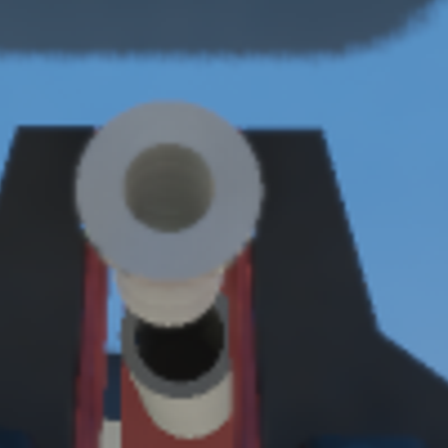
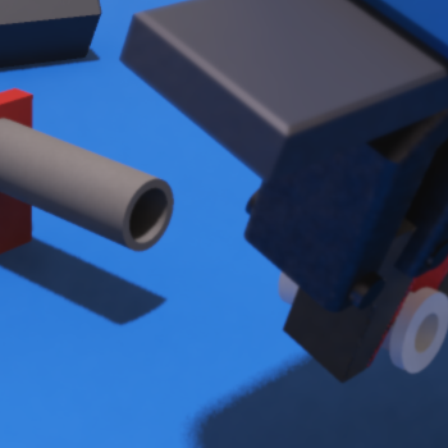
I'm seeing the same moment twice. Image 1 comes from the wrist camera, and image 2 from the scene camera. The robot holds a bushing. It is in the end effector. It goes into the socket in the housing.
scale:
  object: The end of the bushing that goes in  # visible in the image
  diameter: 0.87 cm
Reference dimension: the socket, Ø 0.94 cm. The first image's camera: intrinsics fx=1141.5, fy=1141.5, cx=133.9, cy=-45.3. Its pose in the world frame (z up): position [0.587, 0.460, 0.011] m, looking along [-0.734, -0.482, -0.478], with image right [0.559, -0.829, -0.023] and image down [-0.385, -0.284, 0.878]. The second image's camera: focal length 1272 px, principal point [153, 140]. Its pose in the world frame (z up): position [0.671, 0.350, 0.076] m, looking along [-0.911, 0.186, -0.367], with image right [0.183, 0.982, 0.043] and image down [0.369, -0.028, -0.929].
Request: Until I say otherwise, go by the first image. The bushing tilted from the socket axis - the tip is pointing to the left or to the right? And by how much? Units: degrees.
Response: 2° left

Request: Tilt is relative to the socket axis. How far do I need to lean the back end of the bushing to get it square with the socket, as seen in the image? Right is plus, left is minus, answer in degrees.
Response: -2°
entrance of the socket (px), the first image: [179, 334]
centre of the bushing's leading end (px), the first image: [168, 270]
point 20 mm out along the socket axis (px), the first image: [172, 292]
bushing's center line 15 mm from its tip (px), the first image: [168, 219]
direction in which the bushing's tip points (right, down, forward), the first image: [0.02, 0.48, 0.88]
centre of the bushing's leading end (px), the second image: [296, 275]
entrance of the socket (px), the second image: [148, 215]
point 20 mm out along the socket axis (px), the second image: [245, 255]
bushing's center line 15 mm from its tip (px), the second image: [380, 312]
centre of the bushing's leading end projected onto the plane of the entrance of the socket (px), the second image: [148, 213]
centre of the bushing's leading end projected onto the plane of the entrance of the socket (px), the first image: [180, 337]
